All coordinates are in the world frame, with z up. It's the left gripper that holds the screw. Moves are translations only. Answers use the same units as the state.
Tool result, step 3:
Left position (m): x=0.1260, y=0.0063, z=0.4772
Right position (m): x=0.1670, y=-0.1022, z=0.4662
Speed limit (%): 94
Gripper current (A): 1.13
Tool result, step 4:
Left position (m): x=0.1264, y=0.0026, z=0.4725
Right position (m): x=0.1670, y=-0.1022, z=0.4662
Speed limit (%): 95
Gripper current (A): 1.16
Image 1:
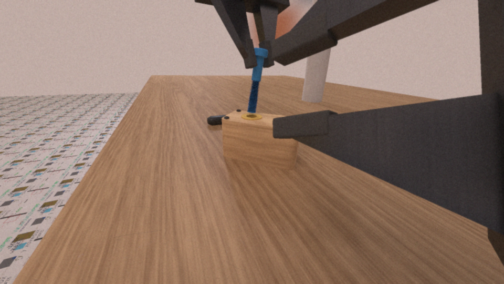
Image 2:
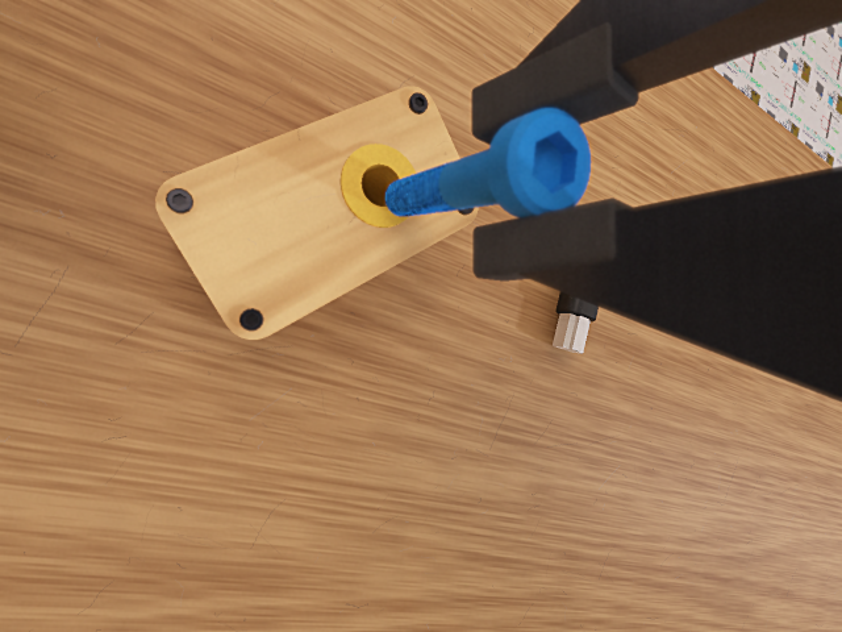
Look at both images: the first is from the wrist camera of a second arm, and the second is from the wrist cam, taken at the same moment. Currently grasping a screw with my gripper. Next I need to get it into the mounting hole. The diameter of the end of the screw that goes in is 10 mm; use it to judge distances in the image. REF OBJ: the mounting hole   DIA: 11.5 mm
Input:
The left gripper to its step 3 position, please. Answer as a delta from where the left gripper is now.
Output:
x=-0.0004, y=0.0037, z=0.0047
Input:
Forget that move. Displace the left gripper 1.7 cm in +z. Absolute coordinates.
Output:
x=0.1264, y=0.0026, z=0.4895
